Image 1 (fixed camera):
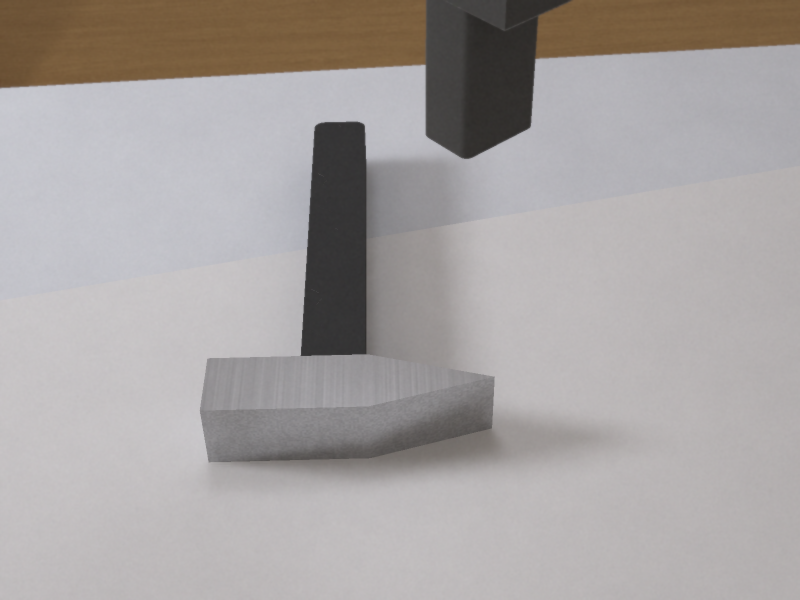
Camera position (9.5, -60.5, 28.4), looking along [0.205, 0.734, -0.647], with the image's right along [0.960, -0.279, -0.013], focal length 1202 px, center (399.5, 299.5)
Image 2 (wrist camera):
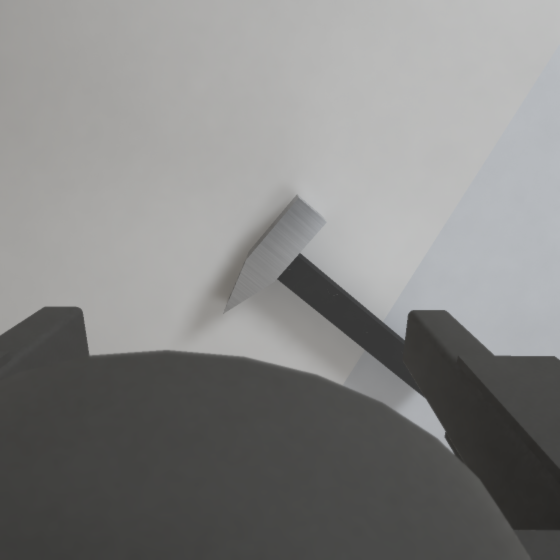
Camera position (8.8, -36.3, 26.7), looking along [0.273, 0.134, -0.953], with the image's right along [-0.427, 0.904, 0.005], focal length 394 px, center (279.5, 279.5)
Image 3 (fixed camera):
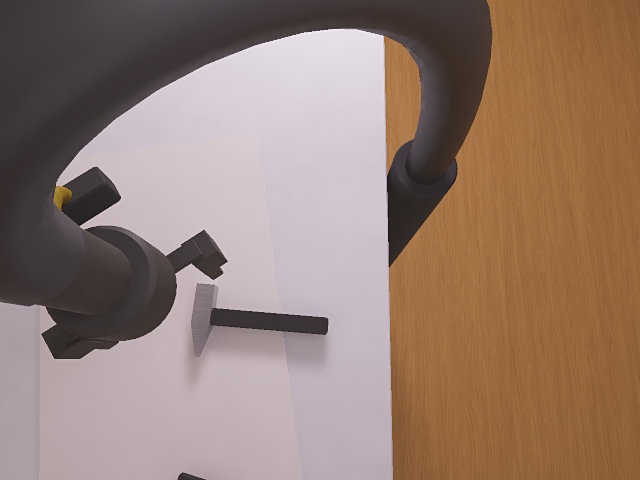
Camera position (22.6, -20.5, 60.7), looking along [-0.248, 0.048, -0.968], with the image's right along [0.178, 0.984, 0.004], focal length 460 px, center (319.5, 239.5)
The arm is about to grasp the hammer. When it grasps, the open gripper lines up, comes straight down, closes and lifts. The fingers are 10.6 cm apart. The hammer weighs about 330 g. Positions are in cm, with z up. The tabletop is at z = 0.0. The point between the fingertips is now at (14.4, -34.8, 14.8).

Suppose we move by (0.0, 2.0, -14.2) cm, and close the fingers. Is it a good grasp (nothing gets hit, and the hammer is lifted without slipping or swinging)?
Yes

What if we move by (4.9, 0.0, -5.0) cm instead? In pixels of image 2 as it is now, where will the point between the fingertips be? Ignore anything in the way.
(213, 373)

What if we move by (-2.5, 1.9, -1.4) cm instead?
(325, 282)

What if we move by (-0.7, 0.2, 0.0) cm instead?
(260, 319)

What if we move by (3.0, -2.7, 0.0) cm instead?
(140, 377)

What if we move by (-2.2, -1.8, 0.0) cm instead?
(223, 255)

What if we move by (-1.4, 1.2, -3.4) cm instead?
(293, 281)

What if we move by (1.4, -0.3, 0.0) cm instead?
(220, 365)

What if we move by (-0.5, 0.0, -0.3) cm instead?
(253, 318)
